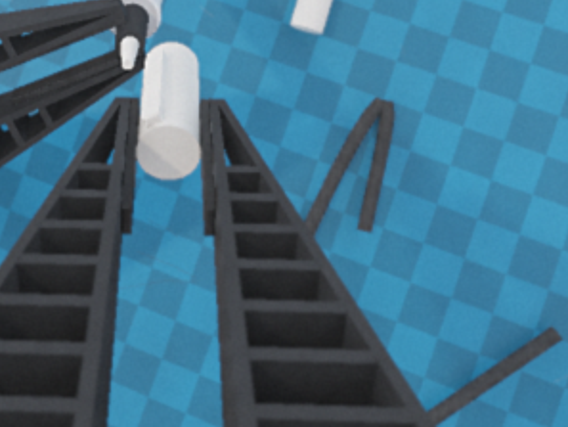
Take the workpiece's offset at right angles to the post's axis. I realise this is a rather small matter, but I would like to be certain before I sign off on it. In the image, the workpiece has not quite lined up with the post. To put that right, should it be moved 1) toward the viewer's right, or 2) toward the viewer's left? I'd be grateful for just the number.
2

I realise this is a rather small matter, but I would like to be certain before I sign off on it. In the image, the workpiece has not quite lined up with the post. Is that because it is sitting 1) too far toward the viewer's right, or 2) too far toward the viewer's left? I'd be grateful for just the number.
1
